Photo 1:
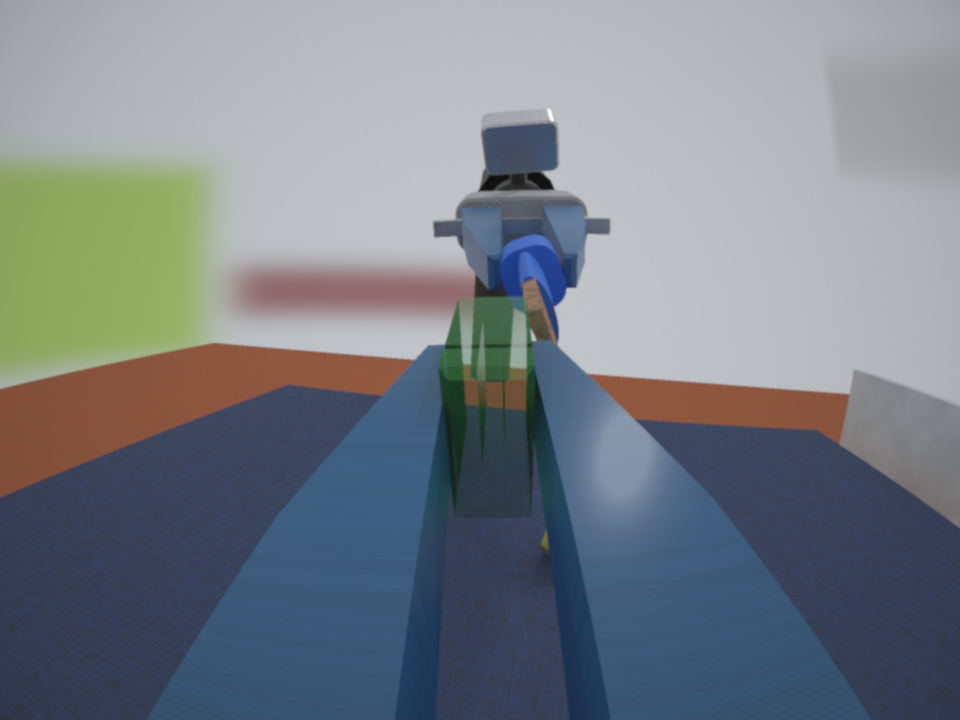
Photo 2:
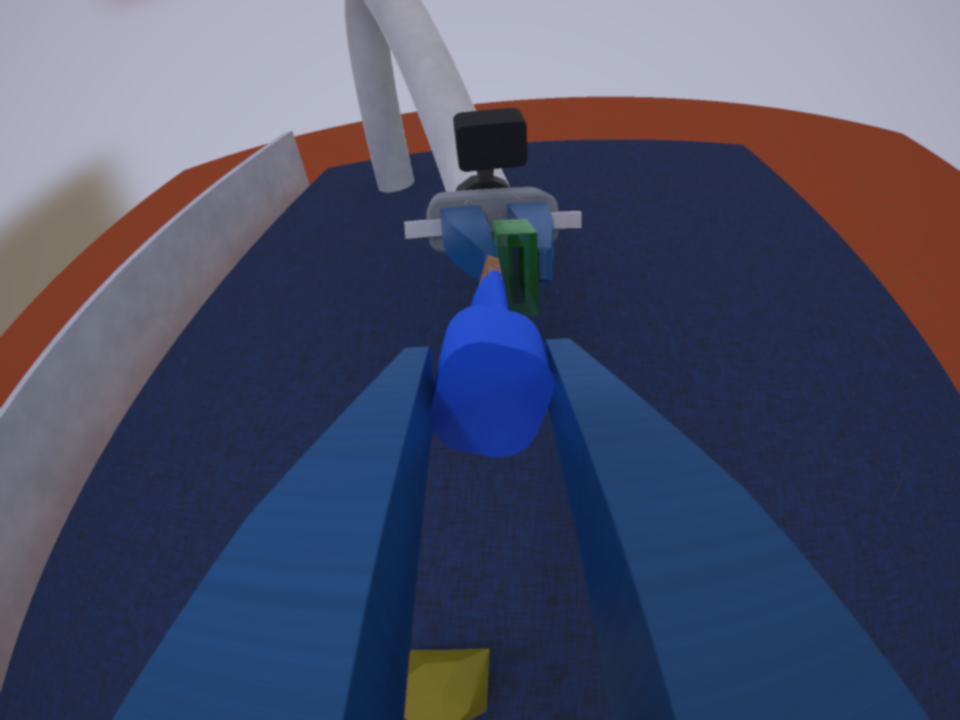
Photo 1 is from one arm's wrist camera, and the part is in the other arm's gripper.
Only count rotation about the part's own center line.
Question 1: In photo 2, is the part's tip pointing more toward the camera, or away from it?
Away
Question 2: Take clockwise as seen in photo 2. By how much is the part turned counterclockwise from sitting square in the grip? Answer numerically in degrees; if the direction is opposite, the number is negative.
-19
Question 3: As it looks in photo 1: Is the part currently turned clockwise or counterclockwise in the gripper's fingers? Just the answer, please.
Counterclockwise
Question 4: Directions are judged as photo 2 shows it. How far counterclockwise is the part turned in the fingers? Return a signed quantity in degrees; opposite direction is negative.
-19
